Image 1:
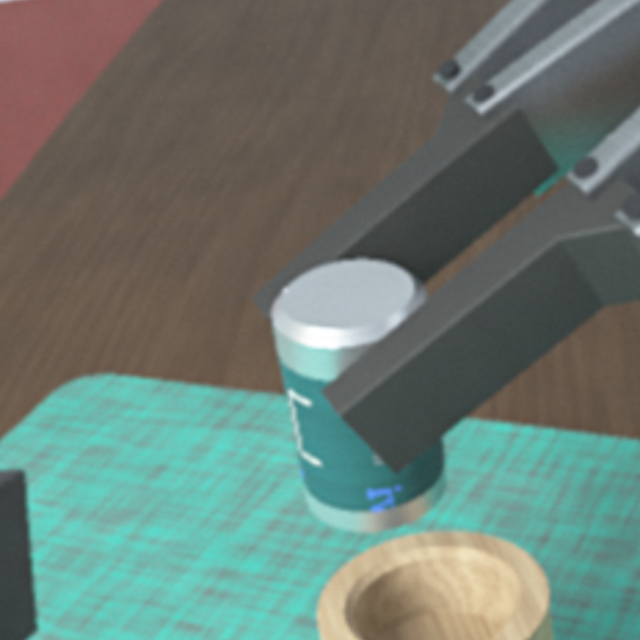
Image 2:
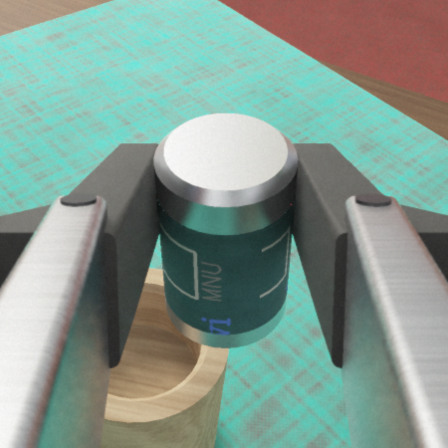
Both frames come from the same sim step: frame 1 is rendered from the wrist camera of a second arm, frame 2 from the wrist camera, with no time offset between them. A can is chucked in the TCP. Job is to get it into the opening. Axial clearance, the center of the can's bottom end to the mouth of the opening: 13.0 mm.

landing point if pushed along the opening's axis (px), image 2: (221, 338)
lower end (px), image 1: (377, 493)
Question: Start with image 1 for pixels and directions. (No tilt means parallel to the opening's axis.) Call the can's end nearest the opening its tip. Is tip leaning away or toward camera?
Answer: away
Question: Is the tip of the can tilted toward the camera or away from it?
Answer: away
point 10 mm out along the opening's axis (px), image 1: (425, 556)
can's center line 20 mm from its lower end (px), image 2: (225, 240)
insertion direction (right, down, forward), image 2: [-0.09, 0.76, 0.65]
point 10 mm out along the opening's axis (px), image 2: (138, 310)
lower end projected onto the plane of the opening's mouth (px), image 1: (386, 548)
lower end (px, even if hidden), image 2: (225, 303)
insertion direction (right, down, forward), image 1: [0.08, 0.81, 0.58]
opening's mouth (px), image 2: (138, 337)
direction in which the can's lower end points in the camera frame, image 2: [0.00, 0.77, 0.64]
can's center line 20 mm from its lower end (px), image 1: (364, 407)
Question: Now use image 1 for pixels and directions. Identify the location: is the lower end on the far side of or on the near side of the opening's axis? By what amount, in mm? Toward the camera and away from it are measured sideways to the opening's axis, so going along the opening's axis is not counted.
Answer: 18.1 mm to the far side
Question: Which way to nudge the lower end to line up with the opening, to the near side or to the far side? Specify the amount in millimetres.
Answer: 18.1 mm to the near side
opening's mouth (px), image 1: (432, 600)
